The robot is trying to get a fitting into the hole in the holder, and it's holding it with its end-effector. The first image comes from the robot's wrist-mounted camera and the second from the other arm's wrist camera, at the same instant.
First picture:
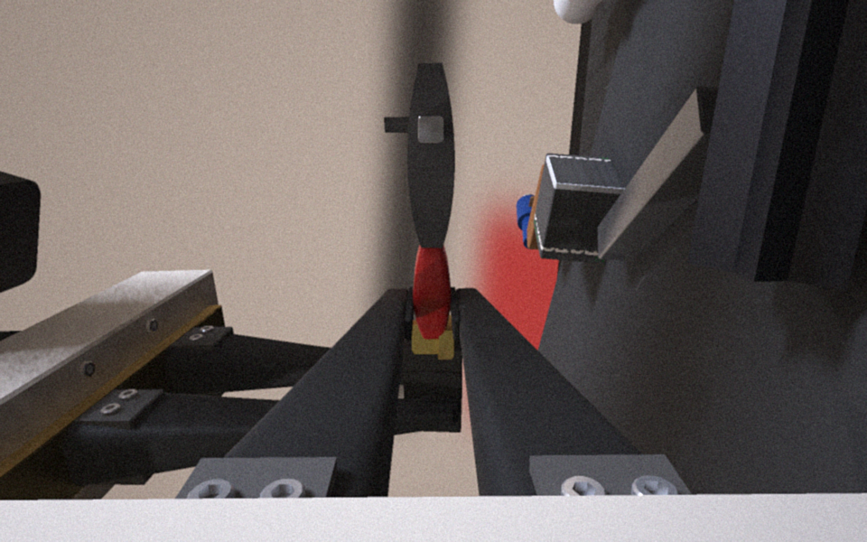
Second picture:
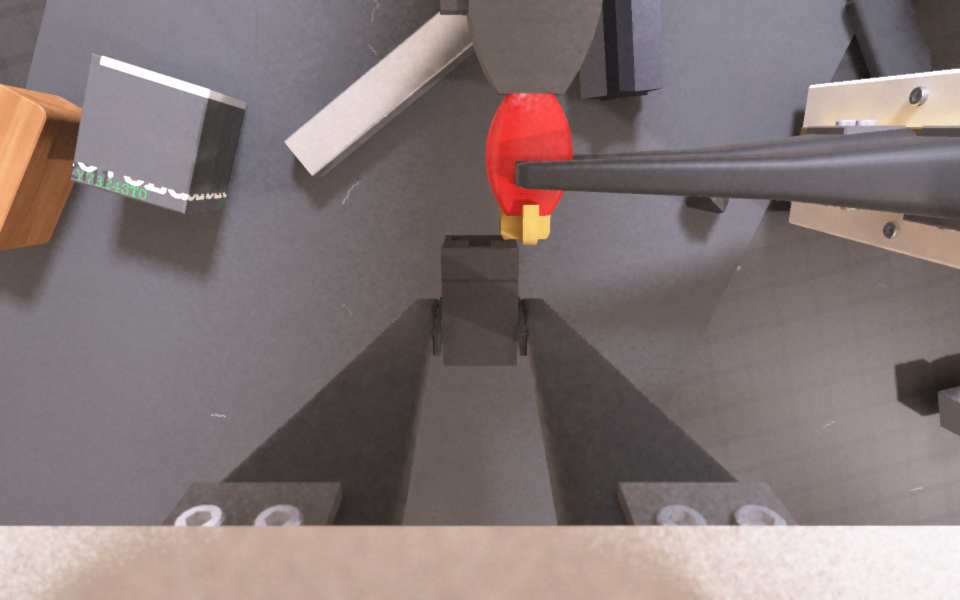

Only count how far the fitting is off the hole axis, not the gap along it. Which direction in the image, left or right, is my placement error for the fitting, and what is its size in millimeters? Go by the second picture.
Right, 11 mm
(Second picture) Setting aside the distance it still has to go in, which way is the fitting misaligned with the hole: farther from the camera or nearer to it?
Farther
